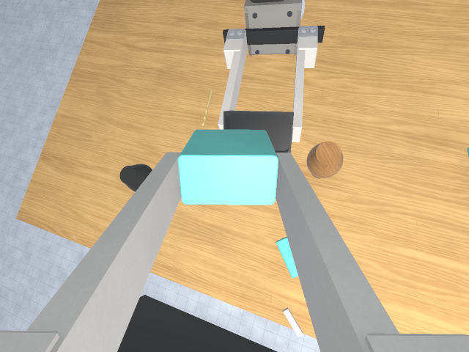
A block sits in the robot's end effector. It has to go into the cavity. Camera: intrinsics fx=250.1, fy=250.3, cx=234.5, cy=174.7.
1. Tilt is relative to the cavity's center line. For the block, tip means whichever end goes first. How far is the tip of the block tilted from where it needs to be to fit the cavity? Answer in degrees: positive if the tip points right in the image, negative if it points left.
-11°
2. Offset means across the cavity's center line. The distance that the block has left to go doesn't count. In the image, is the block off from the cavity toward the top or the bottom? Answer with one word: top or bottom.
bottom
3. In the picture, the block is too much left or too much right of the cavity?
Too much left
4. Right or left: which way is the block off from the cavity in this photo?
It's off to the left.
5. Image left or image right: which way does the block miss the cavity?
Image left
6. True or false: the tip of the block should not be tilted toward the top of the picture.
True
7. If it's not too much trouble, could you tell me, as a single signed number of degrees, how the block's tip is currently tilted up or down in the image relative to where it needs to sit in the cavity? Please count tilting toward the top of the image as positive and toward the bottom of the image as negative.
+8°
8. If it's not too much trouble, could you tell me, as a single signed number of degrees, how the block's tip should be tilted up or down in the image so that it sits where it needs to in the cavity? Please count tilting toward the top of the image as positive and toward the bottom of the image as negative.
-8°
